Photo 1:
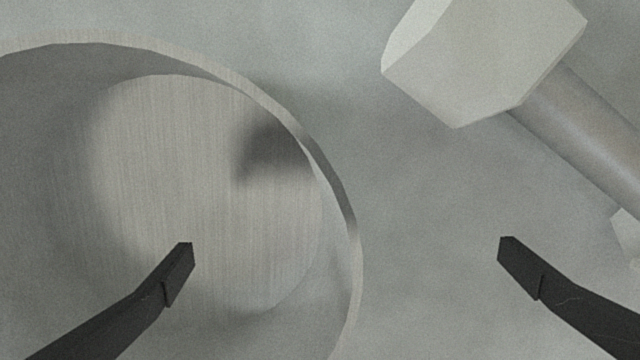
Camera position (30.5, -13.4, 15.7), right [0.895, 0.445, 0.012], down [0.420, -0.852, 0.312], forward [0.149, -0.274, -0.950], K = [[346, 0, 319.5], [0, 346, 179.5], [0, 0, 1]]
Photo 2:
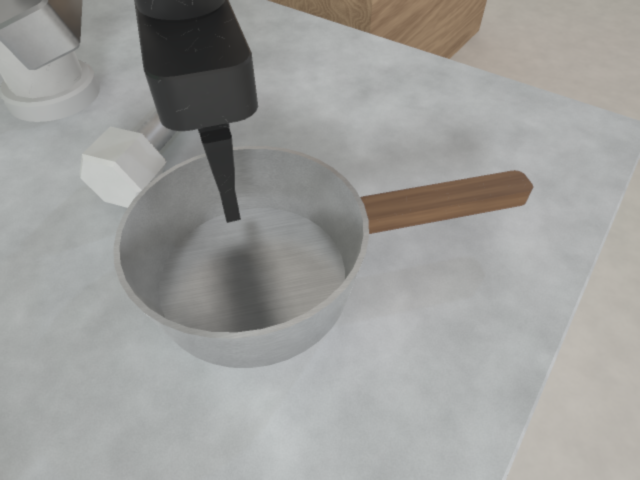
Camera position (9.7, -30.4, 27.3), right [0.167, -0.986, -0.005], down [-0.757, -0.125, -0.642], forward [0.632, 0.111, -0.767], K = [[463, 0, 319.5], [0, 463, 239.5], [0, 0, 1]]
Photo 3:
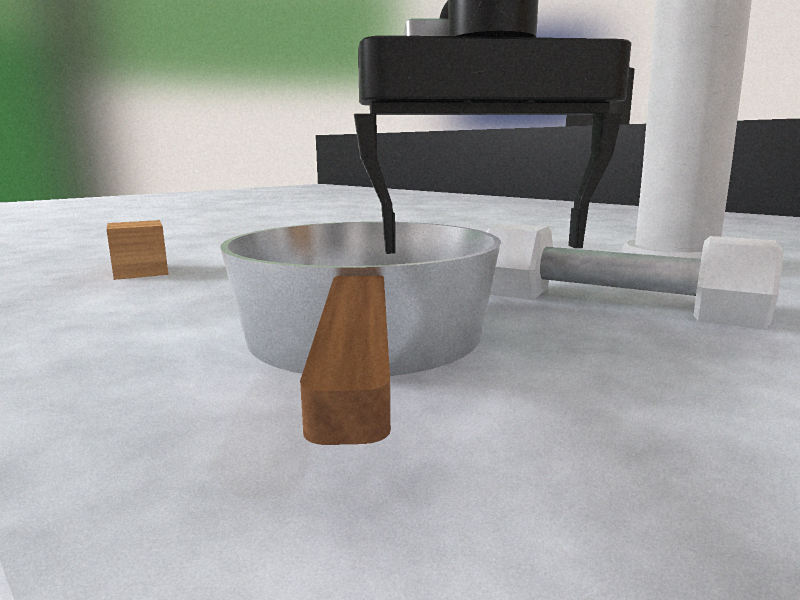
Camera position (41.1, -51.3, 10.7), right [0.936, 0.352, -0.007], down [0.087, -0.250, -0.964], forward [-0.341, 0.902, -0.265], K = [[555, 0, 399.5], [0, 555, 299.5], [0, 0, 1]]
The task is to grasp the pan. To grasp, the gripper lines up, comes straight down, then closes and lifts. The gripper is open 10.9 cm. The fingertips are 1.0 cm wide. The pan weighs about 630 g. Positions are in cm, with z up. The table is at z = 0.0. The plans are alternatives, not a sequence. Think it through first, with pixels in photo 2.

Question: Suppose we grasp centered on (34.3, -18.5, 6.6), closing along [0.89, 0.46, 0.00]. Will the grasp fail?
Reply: Open fingertips: (202, 100) and (227, 194)
Their height above the table: 6.6 cm
Way in: clear.
Between the pads: nothing. They close 1.0 cm short of it.
Answer: Yes

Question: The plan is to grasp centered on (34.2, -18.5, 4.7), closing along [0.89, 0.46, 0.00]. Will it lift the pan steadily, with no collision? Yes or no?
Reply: Open fingertips: (207, 121) and (232, 215)
Their height above the table: 4.7 cm
Way in: clear.
The fingers overlap it by 0.9 cm from their tips.
Width at the pads: 0.5 cm
Once gripped, the pads press on it about 5° from head-on.
Weight: about 630 g
Center of mass: (261, 258), 7.7 cm horizontally from the middle of where it's gripped
That's more twist than the pads can resist.
Answer: No
